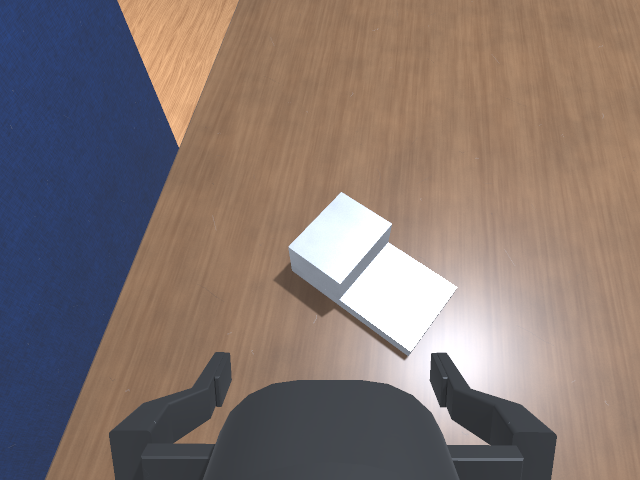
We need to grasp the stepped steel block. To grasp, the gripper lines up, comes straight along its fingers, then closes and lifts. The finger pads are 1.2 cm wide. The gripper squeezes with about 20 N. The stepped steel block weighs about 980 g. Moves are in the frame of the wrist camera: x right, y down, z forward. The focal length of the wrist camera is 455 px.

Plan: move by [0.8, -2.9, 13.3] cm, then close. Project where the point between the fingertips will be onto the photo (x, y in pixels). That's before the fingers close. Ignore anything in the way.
[337, 269]

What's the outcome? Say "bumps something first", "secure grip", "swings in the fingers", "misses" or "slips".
slips
